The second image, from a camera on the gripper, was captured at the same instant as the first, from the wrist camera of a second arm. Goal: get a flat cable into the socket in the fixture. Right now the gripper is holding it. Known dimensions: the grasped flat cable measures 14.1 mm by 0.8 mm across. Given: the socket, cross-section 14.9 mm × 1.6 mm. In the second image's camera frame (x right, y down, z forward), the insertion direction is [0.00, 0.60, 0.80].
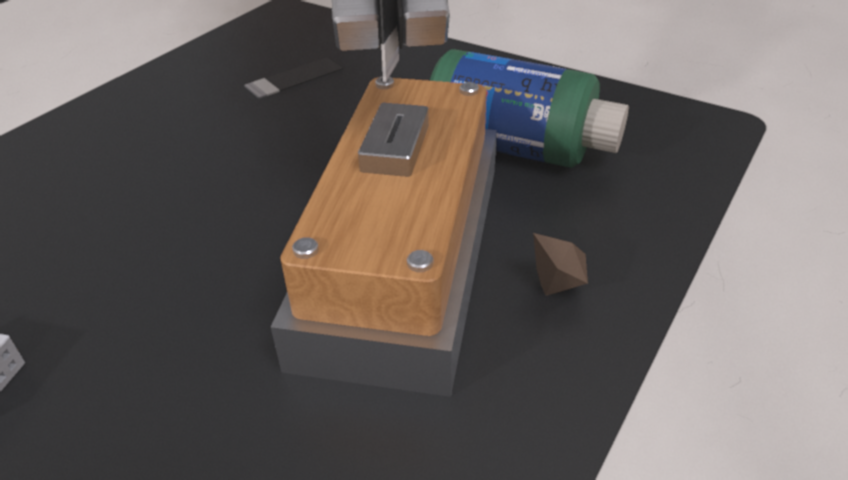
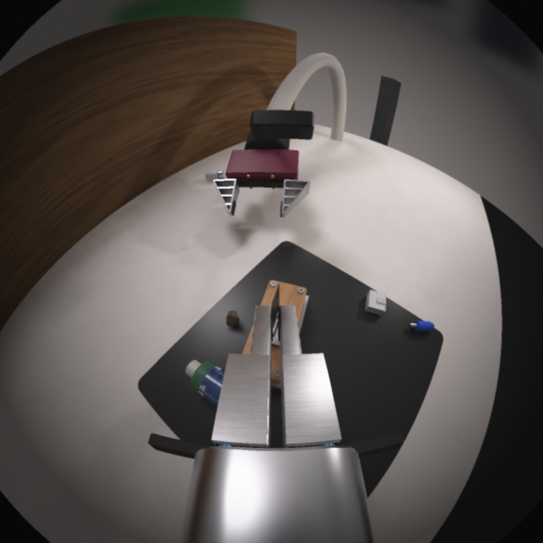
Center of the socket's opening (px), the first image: (394, 128)
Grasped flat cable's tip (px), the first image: (391, 70)
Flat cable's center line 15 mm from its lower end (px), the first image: (389, 14)
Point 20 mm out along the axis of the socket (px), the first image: (391, 62)
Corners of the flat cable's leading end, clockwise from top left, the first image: (396, 59), (398, 59), (386, 81), (383, 81)
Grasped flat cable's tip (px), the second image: (276, 320)
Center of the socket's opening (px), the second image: (276, 328)
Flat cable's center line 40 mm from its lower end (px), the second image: (275, 295)
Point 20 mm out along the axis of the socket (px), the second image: (276, 319)
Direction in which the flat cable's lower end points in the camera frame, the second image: [0.02, 0.56, 0.83]
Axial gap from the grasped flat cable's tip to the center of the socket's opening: 17.9 mm
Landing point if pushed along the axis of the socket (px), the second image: (276, 328)
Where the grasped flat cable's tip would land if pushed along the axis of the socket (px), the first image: (394, 128)
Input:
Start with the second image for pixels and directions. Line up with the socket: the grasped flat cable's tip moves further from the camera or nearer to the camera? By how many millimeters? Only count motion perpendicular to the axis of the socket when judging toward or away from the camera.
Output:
Nearer, 0.2 mm
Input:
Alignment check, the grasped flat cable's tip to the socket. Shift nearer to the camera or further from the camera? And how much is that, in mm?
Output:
Nearer, 0.2 mm
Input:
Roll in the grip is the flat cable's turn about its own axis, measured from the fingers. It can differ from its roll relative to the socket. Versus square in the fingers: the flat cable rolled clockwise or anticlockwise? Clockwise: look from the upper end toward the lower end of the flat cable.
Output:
Clockwise
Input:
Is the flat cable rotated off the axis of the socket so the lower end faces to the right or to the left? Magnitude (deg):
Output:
Right, 1°
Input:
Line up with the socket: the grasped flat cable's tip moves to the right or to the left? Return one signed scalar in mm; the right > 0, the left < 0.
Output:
-0.1
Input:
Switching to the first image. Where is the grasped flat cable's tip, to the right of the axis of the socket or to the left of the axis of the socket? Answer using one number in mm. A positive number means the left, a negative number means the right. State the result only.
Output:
0.1
